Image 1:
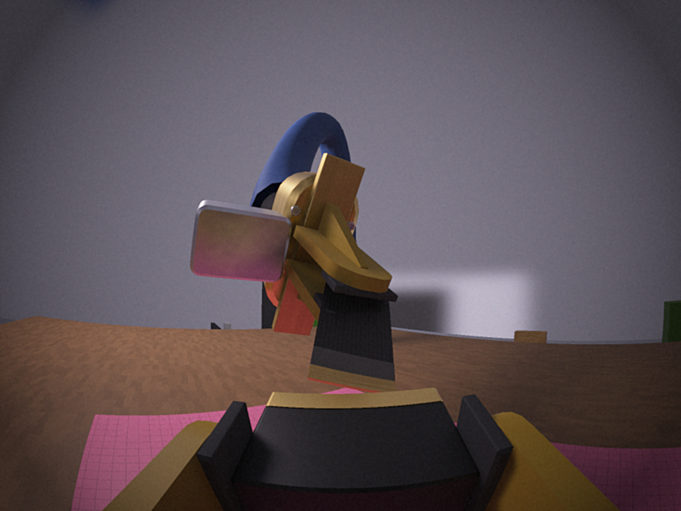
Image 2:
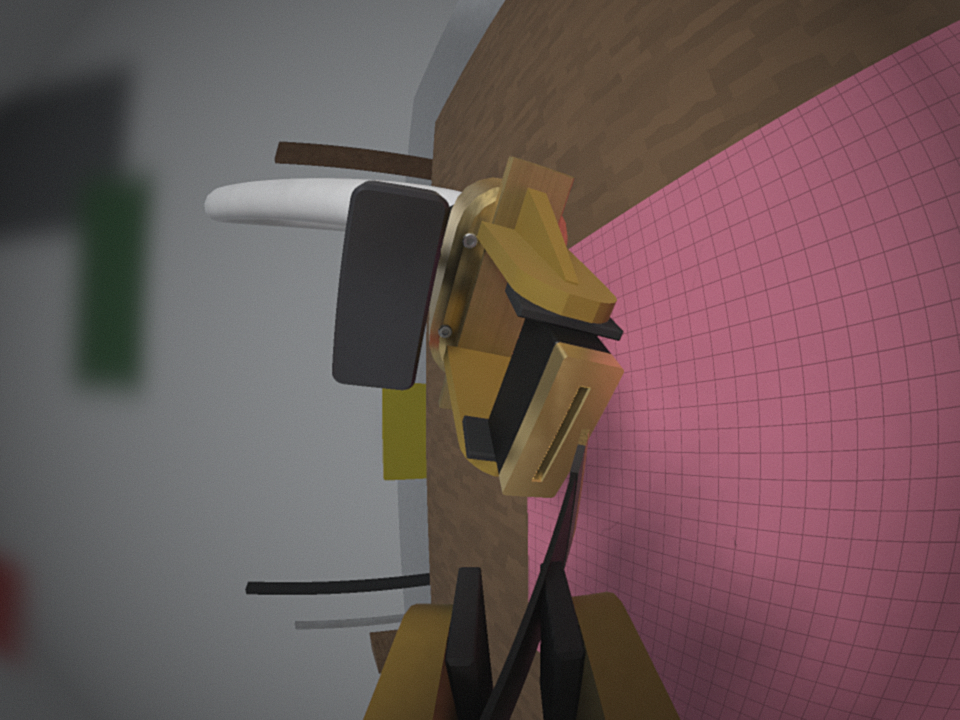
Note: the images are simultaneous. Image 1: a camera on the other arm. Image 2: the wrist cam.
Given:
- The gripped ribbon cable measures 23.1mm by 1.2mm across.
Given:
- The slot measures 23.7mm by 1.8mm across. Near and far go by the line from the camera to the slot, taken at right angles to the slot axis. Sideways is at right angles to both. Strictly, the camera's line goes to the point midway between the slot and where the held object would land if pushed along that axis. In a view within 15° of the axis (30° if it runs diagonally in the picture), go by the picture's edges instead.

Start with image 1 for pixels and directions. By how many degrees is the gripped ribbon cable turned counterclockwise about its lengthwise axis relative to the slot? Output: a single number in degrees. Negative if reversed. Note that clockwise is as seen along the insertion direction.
20
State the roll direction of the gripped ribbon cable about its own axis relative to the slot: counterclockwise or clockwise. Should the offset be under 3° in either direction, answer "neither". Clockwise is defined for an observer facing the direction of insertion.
Counterclockwise
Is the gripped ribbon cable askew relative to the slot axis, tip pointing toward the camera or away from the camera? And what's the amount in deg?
28° away
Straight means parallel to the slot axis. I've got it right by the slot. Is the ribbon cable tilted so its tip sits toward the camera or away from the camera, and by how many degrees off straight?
Tip away from the camera, 28°
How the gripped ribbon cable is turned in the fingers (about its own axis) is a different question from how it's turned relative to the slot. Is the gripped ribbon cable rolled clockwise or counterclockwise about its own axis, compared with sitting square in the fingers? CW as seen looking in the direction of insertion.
Clockwise
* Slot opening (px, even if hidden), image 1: [354, 416]
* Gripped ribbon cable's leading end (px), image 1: [352, 388]
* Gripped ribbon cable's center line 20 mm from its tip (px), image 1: [355, 329]
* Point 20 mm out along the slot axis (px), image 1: [353, 372]
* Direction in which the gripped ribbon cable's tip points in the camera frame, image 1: [-0.08, 0.54, -0.84]
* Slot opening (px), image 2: [559, 438]
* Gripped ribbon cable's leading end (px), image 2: [579, 484]
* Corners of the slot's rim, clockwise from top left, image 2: [580, 387], [589, 388], [541, 481], [533, 480]
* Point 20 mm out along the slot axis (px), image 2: [592, 523]
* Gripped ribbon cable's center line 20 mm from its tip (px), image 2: [550, 583]
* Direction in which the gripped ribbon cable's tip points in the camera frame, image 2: [0.37, -0.41, 0.83]
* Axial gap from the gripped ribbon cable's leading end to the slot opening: 12.0 mm
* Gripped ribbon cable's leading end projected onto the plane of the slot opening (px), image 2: [560, 437]
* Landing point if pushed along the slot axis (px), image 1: [353, 417]
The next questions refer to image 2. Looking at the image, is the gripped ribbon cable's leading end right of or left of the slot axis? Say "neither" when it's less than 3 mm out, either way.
neither
